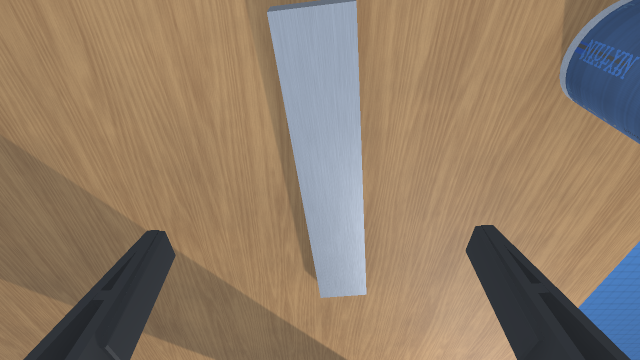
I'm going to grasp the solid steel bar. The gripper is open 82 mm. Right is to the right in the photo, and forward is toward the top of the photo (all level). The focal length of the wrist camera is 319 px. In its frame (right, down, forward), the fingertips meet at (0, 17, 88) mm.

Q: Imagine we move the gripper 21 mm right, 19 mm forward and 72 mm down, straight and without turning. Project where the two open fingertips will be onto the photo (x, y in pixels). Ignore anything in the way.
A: (269, 79) and (465, 76)

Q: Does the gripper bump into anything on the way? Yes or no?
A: No

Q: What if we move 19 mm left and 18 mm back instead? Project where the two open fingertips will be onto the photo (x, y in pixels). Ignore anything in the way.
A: (124, 282) and (390, 277)

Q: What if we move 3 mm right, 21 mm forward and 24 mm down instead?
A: (189, 132) and (469, 128)

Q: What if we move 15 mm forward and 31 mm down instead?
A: (192, 137) and (446, 133)

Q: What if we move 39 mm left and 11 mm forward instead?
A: (2, 213) and (327, 208)

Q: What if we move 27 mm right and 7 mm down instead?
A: (272, 223) and (552, 219)

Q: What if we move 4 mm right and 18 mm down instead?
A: (203, 198) and (459, 194)

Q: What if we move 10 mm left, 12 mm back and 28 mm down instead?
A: (179, 207) and (402, 203)

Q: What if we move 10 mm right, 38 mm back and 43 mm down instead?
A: (251, 227) and (431, 224)
